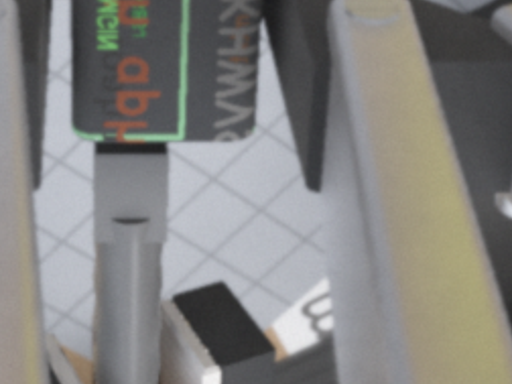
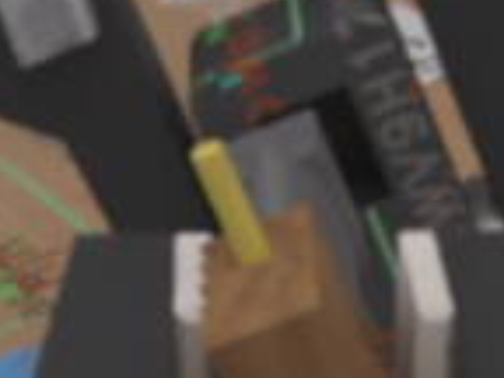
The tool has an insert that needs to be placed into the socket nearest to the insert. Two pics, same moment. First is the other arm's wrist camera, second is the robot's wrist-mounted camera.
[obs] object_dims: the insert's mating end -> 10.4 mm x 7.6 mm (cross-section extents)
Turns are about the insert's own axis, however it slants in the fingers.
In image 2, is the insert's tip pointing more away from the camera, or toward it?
Away
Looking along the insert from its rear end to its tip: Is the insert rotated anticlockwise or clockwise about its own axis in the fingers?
Anticlockwise
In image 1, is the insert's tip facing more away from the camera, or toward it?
Toward
